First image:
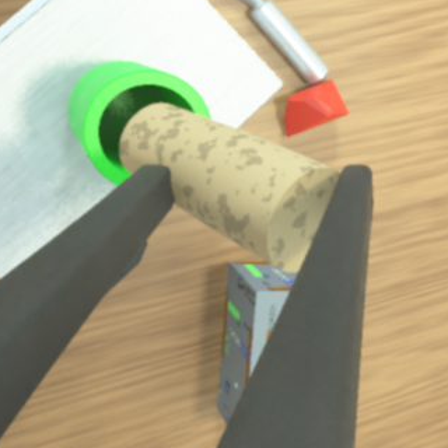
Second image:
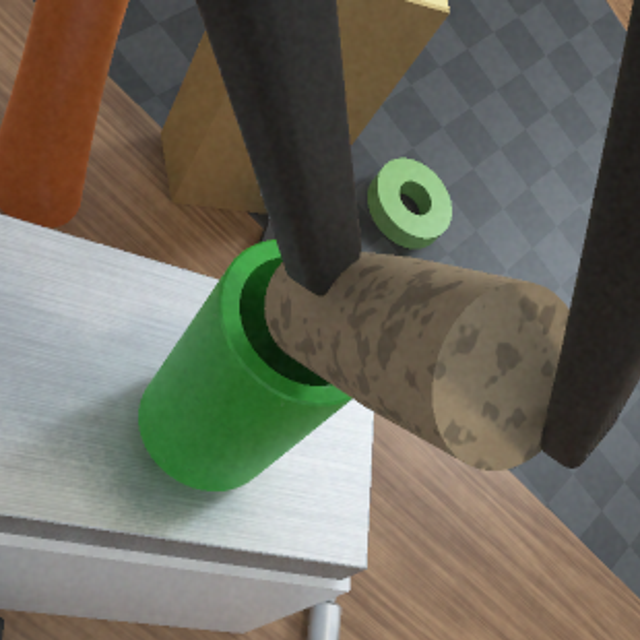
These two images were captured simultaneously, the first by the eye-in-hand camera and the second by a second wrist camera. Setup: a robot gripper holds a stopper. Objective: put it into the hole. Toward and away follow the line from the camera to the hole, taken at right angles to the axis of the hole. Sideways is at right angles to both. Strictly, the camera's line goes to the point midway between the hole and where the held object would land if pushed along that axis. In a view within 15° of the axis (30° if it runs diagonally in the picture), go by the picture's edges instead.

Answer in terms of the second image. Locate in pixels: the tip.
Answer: (317, 306)

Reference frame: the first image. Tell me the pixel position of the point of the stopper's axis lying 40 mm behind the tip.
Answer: (297, 213)

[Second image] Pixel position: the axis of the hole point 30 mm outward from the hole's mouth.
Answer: (402, 217)

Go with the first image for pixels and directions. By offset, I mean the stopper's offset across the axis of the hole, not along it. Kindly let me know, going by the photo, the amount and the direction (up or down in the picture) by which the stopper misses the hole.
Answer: Down, 1.1 mm

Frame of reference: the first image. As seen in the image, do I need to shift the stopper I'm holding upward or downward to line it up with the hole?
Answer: upward

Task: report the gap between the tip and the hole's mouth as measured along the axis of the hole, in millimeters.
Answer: 6.2 mm

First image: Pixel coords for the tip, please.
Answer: (153, 140)

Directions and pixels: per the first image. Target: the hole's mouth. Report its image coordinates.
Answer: (149, 131)

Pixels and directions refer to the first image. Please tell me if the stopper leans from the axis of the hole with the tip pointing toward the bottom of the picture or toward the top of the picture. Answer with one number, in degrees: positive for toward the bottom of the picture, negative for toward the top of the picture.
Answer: -15

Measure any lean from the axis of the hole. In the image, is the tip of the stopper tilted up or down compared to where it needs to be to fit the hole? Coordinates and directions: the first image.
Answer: up

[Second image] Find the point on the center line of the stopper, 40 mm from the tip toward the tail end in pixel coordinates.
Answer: (493, 373)

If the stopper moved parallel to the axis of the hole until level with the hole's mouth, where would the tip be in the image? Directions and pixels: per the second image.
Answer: (300, 324)

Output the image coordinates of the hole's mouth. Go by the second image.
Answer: (306, 321)

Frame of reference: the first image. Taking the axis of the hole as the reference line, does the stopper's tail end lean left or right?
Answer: Right

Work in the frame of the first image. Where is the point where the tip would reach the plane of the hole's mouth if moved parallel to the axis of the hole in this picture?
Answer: (149, 137)
